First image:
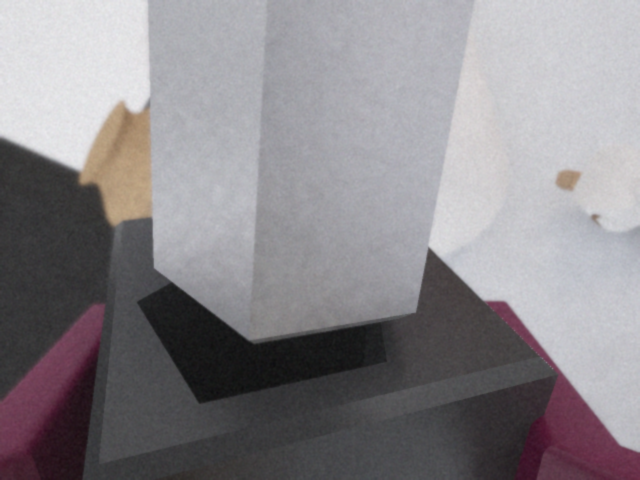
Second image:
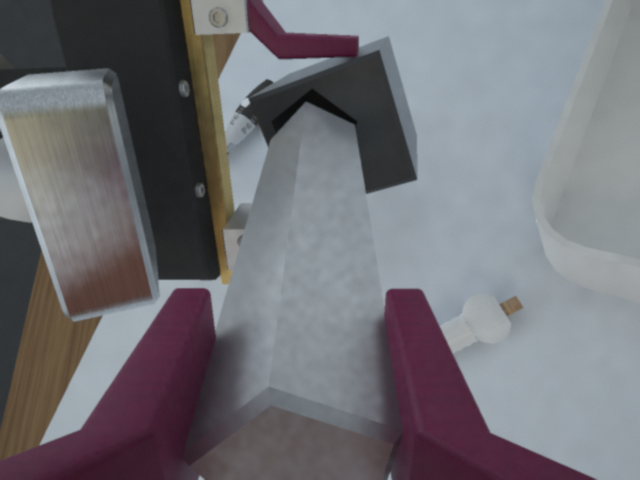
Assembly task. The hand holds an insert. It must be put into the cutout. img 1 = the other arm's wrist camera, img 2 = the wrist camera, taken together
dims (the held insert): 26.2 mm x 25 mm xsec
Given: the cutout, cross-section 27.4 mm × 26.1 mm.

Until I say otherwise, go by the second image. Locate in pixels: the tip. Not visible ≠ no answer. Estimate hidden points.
[314, 144]
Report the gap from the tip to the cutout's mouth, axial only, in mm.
2.4 mm
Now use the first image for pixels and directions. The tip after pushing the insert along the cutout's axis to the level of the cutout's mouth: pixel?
[289, 301]
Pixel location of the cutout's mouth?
[269, 303]
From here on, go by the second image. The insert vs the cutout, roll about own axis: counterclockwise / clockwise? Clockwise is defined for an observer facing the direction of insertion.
Counterclockwise
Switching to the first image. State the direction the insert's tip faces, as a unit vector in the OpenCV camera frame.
[-0.10, 0.93, 0.34]
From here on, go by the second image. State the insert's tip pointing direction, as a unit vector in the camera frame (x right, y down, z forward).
[0.01, -0.52, 0.85]
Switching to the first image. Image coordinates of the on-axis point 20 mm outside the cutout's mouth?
[260, 119]
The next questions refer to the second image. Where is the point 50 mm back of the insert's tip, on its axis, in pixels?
[310, 222]
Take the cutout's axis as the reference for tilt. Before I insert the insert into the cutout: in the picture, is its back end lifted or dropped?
Dropped
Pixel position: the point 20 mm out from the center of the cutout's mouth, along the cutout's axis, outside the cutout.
[300, 153]
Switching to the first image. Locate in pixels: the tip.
[289, 282]
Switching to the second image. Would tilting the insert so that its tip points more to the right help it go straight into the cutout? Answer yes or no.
yes
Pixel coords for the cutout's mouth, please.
[314, 135]
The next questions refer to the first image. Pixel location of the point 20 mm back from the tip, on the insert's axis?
[305, 85]
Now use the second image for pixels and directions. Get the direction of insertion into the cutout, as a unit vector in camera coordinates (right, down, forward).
[0.18, -0.45, 0.88]
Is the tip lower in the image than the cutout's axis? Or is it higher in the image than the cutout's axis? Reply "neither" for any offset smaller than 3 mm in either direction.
neither
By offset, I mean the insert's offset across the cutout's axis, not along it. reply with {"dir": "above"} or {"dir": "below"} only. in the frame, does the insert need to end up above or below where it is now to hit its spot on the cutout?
{"dir": "above"}
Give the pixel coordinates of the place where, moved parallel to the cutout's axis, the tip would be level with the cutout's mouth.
[316, 142]
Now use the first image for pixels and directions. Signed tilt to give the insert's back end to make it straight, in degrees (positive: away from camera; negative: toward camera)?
-9°
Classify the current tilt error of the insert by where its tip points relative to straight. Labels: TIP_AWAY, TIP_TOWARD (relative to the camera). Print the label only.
TIP_TOWARD
